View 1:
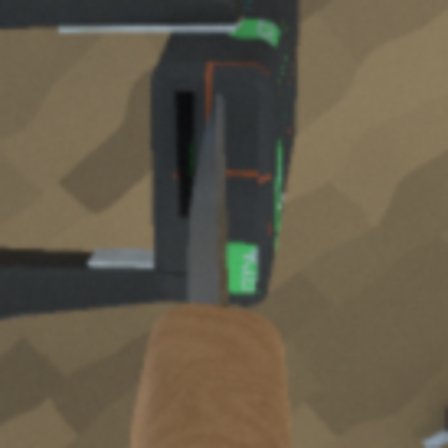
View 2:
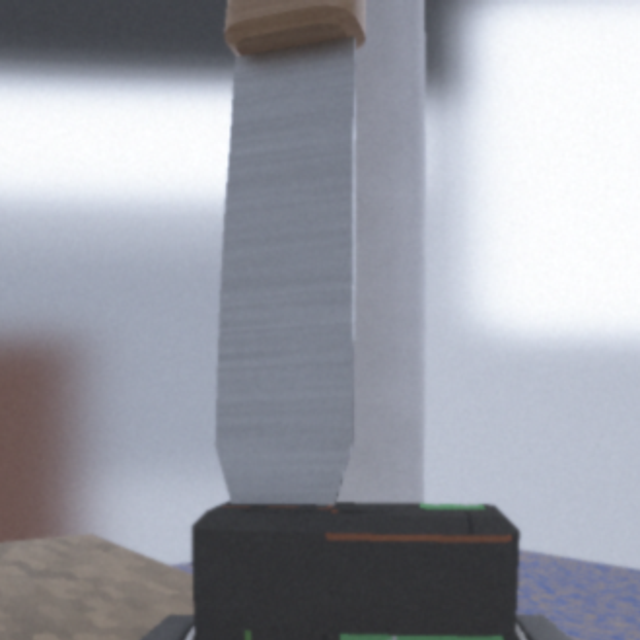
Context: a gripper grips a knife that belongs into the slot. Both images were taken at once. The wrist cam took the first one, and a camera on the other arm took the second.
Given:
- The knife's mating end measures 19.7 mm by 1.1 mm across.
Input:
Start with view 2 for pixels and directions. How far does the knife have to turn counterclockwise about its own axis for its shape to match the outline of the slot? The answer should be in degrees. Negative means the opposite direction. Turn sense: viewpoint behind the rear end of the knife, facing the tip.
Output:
11
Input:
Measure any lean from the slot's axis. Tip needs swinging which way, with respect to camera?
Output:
Away from the camera.
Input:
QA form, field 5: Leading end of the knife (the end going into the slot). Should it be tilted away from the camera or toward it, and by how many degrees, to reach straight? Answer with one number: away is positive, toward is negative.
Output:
7°
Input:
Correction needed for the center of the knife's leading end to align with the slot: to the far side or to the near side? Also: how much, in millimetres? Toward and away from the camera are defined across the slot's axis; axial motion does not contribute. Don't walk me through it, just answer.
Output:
4 mm to the near side
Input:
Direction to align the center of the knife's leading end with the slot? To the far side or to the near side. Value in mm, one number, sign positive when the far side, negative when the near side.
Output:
-4
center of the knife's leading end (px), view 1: [205, 136]
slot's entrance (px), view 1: [185, 156]
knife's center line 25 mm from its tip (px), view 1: [205, 204]
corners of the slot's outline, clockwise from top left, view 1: [176, 92], [194, 92], [194, 218], [177, 217]
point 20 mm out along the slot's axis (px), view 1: [167, 212]
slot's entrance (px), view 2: [306, 510]
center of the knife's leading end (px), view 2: [282, 504]
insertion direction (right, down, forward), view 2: [-0.01, 1.00, 0.06]
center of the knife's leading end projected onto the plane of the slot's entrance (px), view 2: [282, 507]
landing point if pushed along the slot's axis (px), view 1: [206, 135]
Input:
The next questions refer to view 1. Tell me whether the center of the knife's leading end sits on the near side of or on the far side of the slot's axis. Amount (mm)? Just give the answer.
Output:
5 mm to the near side
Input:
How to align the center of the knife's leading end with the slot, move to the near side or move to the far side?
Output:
far side
